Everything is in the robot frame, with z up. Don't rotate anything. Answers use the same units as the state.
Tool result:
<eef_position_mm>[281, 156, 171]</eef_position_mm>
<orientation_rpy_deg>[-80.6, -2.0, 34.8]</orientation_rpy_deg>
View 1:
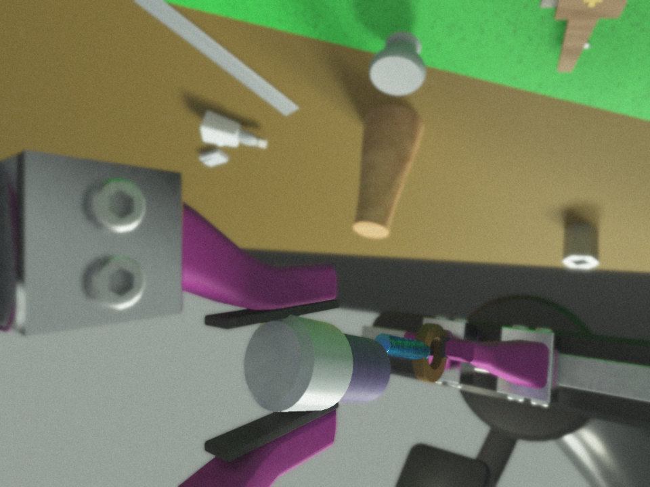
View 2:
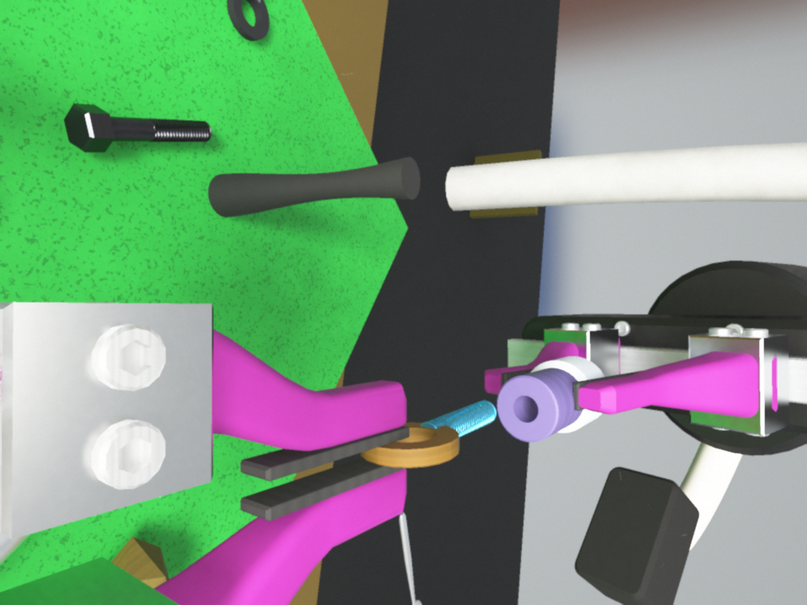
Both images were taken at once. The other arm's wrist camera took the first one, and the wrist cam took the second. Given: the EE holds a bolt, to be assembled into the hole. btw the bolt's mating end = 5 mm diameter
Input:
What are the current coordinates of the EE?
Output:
[281, 156, 171]
